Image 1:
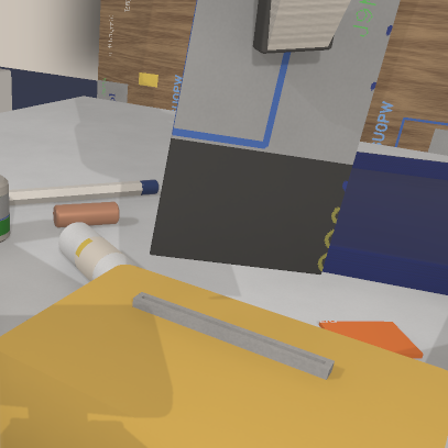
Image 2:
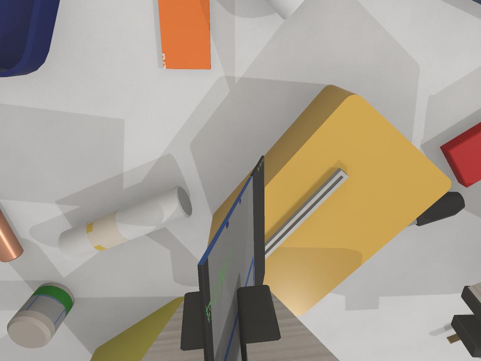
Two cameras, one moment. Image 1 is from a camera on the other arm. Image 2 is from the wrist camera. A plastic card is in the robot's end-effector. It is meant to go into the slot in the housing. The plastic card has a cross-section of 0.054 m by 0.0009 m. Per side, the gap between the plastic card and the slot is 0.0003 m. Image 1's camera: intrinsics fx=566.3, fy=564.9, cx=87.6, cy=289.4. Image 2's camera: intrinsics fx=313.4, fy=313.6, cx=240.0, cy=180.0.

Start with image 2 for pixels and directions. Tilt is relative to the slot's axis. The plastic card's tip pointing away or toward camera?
away

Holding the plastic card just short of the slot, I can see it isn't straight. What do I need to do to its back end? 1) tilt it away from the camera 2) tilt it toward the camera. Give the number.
1

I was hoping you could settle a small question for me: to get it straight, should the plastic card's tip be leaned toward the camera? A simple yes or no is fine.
Yes

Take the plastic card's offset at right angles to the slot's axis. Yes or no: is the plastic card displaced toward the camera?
Yes

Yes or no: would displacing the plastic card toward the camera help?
No

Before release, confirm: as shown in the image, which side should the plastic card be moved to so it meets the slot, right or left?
Right

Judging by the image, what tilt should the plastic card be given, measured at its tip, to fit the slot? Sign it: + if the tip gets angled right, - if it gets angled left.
-7.8°

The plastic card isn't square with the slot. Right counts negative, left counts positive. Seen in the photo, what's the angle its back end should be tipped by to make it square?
-7.8°

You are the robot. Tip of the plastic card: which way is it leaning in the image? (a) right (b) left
a

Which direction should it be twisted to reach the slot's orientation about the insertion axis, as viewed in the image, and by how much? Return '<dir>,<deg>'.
clockwise,41.1

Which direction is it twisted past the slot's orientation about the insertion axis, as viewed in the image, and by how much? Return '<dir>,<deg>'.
counterclockwise,41.1

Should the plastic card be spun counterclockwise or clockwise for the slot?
Clockwise
